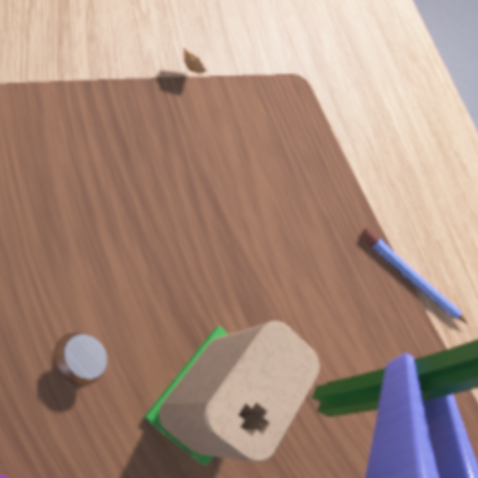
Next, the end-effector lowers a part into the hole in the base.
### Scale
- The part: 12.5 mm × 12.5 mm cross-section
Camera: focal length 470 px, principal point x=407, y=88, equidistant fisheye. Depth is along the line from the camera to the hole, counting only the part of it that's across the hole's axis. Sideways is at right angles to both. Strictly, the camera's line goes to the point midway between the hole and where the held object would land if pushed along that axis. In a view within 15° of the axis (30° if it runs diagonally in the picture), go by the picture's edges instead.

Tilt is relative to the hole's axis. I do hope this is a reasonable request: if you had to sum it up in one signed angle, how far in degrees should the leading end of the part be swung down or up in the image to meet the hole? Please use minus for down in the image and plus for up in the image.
+2°
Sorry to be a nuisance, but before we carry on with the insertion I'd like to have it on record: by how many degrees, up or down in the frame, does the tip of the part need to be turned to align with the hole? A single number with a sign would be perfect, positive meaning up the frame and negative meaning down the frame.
+2°
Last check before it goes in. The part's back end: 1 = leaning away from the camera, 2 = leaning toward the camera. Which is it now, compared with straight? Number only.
2
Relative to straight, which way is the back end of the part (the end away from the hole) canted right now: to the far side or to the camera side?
Camera side
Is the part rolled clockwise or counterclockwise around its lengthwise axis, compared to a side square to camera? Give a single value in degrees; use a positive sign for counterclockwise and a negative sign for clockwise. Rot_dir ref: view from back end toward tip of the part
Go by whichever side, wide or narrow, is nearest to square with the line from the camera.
-36
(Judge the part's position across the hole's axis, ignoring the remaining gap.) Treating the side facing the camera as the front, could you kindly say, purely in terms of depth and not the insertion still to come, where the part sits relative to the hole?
Behind it
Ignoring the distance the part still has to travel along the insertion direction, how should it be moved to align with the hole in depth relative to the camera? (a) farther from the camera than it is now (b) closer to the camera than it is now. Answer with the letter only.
b
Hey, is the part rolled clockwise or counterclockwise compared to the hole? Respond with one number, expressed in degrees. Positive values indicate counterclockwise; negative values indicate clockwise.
9
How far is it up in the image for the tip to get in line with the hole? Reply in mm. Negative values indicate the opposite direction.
-6.0
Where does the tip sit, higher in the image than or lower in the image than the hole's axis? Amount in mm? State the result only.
Higher, 6.0 mm
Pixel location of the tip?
x=327, y=399
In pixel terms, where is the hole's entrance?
x=254, y=418
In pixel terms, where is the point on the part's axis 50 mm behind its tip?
x=428, y=377
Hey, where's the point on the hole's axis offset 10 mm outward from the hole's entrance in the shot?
x=266, y=418
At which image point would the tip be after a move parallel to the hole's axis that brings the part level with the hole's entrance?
x=262, y=405
